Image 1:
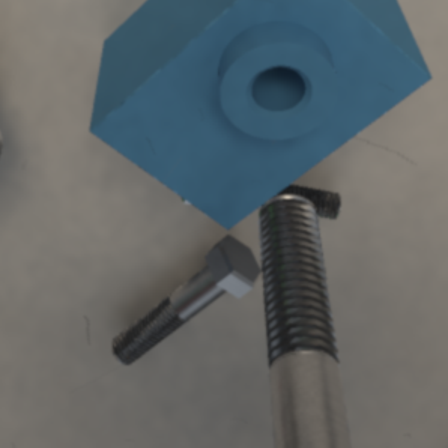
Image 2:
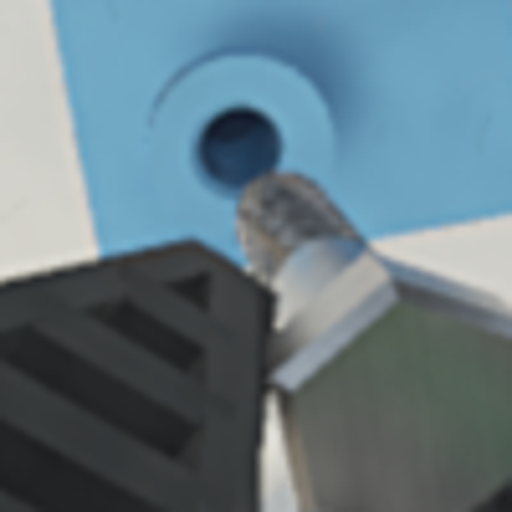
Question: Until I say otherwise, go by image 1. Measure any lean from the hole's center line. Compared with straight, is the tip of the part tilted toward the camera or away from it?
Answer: The tip is tilted 2.2° toward the camera.
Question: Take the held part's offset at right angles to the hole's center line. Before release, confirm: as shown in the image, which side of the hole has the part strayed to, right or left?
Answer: Left
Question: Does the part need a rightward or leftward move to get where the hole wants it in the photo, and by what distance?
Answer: Rightward, 1.9 mm
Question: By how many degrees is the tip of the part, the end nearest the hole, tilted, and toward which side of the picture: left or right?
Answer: 1.7° to the right
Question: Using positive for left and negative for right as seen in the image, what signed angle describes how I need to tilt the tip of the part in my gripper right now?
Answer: 1.7°
